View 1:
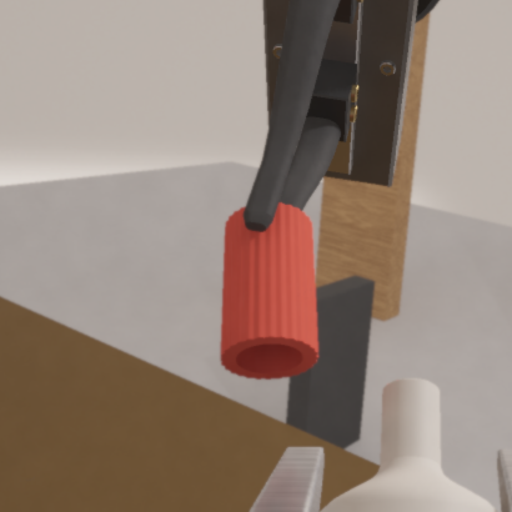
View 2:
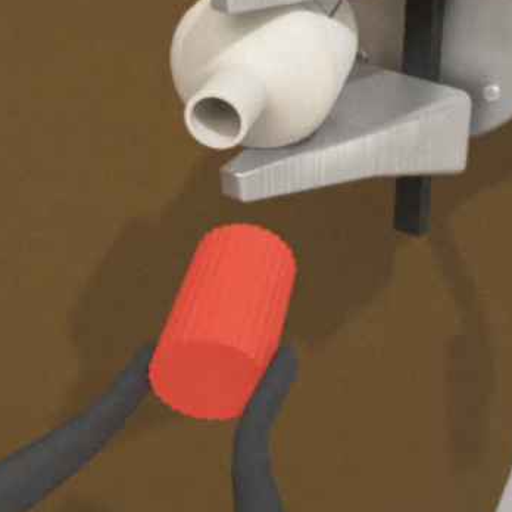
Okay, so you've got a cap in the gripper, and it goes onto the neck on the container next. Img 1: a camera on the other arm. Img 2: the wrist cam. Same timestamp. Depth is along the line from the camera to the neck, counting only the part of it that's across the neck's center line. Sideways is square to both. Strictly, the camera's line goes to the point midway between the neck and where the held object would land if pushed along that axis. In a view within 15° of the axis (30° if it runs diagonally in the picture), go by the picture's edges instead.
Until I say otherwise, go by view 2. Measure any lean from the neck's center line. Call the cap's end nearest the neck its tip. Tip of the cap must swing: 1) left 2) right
2

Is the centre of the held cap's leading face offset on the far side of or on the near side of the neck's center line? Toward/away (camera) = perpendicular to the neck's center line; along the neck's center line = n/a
far side

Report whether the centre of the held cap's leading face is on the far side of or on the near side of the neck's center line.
far side

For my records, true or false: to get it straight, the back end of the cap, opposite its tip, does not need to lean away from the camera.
True

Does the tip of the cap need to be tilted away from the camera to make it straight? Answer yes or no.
yes
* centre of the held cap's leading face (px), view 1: x=269, y=359
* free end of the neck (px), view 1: x=411, y=391
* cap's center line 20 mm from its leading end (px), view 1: x=269, y=272
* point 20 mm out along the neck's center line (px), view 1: x=411, y=305
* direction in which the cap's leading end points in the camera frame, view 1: [0.10, 0.81, -0.58]
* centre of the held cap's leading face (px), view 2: x=246, y=263
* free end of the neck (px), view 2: x=215, y=120
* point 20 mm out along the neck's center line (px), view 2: x=179, y=166
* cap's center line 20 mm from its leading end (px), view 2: x=223, y=333
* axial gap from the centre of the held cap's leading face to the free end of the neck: 3.9 mm
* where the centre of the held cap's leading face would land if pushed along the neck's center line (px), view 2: x=251, y=253
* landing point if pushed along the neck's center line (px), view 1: x=267, y=376
